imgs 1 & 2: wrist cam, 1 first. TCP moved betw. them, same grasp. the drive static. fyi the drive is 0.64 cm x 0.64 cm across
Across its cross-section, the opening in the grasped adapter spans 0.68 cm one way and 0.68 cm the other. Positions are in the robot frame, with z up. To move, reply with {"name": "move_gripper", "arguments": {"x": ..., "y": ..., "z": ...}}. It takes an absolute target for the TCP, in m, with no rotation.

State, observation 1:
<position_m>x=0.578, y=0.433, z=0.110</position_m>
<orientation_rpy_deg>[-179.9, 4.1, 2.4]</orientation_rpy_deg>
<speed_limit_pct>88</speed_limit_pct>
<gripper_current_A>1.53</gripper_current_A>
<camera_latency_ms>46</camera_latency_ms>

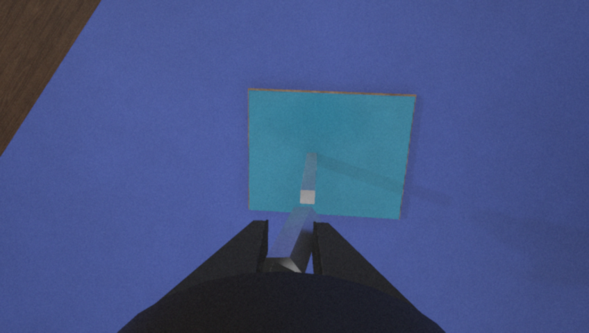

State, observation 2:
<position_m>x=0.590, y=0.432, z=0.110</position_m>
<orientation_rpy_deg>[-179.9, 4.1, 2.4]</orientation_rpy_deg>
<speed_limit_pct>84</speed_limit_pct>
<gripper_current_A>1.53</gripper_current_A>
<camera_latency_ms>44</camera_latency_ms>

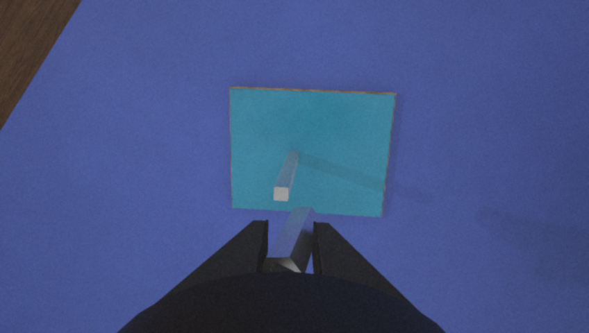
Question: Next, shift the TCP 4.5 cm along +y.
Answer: {"name": "move_gripper", "arguments": {"x": 0.590, "y": 0.477, "z": 0.110}}
